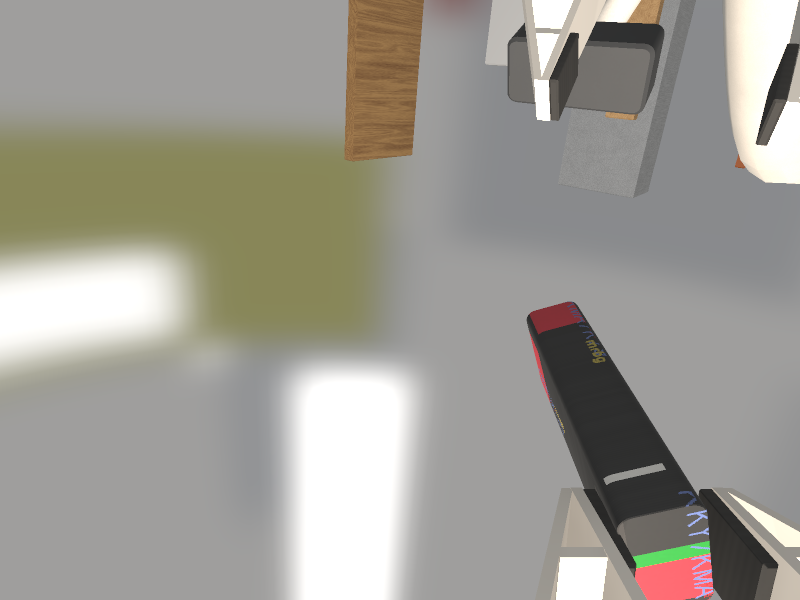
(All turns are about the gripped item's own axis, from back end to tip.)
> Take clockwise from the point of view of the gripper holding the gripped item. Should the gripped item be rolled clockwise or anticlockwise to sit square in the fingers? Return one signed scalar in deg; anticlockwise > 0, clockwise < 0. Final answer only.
-18
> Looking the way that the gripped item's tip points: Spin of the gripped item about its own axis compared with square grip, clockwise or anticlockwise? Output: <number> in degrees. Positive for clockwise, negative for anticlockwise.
-18
